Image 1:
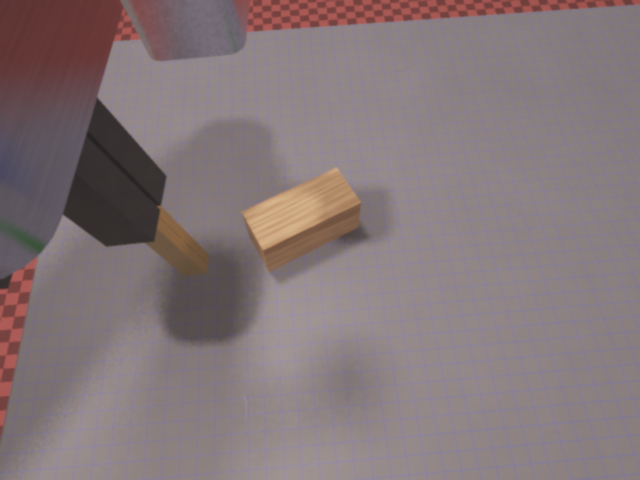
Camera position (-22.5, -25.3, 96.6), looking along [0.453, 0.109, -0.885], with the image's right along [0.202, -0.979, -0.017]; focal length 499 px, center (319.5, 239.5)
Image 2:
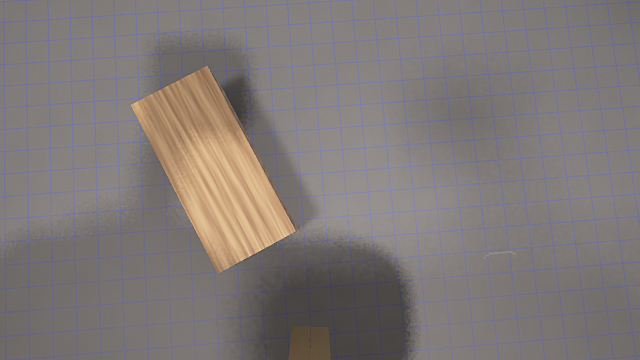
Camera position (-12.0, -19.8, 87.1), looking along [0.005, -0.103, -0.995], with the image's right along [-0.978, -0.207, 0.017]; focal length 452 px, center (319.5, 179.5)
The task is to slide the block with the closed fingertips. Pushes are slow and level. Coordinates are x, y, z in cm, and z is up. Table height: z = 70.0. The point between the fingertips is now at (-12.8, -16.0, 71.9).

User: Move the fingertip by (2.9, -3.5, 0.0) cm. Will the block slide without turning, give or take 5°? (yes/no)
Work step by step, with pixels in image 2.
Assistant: The push goes from (309, 344) to (247, 221).
In image 2, it goes mostly up.
The center of mass is at (221, 172).
The push's line passes through the center of mass.
Pushing up, through the center of mass, slides it with almost no turn.
Answer: yes
